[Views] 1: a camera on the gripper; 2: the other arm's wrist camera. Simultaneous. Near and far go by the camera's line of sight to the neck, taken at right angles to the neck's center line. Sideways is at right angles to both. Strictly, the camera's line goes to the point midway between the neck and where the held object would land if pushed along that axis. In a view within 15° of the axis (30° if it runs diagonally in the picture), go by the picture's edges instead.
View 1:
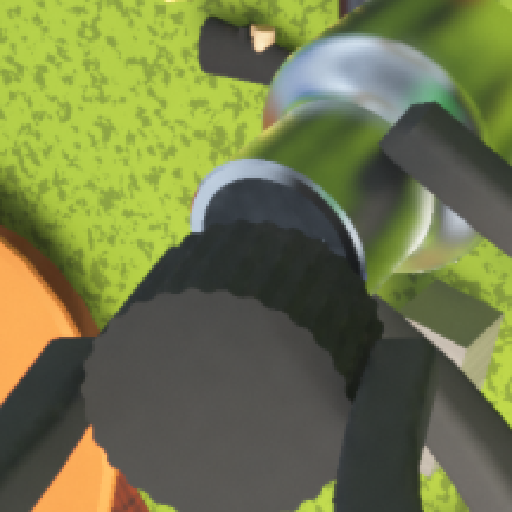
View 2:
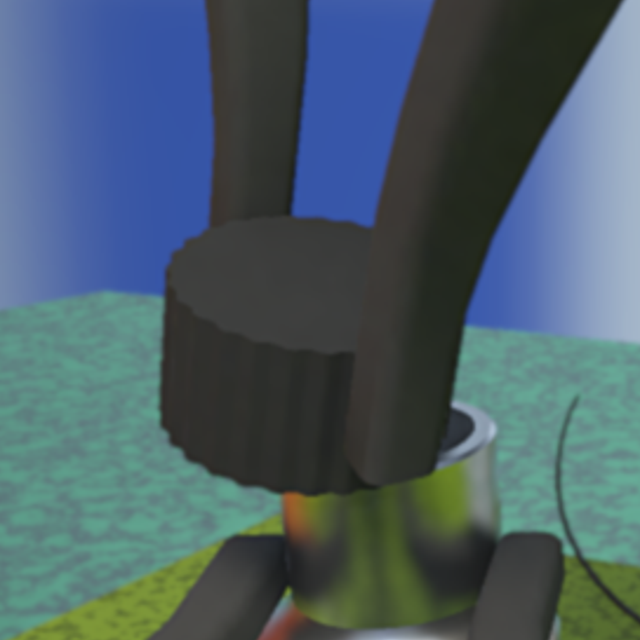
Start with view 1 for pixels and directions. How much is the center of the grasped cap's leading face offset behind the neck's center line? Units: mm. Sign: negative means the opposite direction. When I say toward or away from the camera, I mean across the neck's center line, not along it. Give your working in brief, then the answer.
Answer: View 1: leading end at (261, 332), neck at (274, 252)
View 2: leading end at (308, 413), neck at (386, 433)
Let g be the gap along the axis, d the offset away from view 1's camera, and s the offset downward in view 1
s ≈ 6.1 mm
In view 1 it looks 7.7 mm out along the axis: 0.72 g + 0.7 d - 0.02 s = 7.7
In view 2 it looks -8.1 mm across the axis (right is positive): -0.94 d - 0.35 s = -8.1
Solving: g = 4.7 mm, d = 6.3 mm
Final answer: 6.3
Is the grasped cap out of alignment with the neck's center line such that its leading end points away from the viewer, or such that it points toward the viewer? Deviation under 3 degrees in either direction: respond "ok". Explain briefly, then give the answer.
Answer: Leading end at (261, 332)
10 mm back along its center line: (236, 375)
If it were straight, that would be at (214, 378)
The difference has a component of 14.8 px toward the viewer
At about 5.72 px/mm, that's 14.8 / 5.72 = 2.6 mm
Its rear end leans asin(2.6 / 10) = 15° that way, so its leading end points away from the viewer
Final answer: away
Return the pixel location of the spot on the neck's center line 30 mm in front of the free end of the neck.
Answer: (117, 395)
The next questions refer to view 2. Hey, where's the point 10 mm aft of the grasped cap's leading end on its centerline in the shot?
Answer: (316, 336)
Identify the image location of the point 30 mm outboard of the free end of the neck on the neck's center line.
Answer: (361, 180)
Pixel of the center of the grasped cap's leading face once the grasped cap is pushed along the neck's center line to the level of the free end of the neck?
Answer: (312, 452)
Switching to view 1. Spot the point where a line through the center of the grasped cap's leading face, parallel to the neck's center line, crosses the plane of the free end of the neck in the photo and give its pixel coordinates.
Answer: (282, 311)
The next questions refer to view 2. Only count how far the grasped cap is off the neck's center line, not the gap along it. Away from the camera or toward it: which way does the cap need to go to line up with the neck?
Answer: away
